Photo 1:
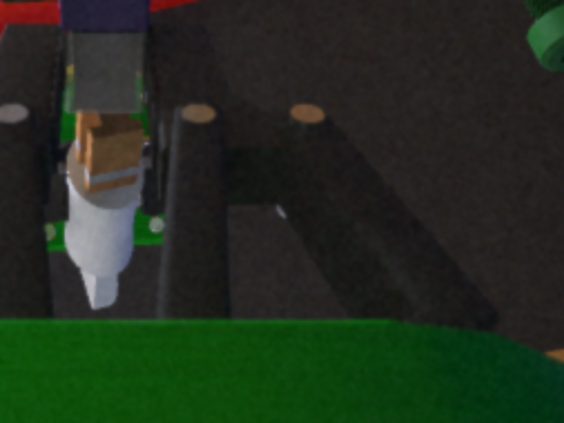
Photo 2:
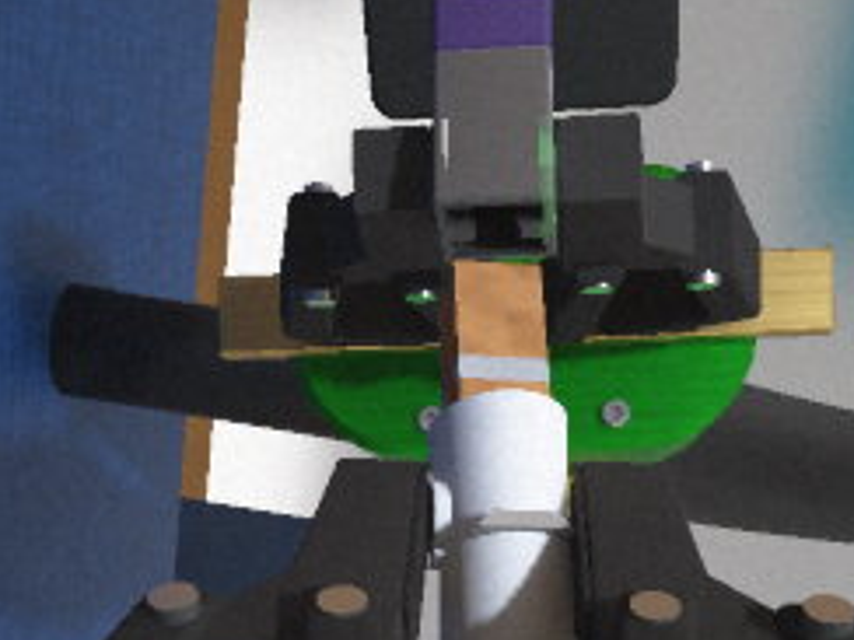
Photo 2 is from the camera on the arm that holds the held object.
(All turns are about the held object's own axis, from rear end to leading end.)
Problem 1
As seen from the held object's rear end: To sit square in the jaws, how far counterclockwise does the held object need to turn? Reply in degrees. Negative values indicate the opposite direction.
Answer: 13
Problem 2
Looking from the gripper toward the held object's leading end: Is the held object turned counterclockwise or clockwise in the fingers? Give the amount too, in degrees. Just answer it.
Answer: clockwise, 13°
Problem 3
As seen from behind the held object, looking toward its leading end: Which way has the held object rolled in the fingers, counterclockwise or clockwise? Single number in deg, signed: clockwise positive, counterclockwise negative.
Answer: 13
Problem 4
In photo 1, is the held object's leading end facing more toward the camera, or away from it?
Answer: toward
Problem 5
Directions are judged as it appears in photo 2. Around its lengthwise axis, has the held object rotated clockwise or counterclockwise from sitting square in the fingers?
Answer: clockwise
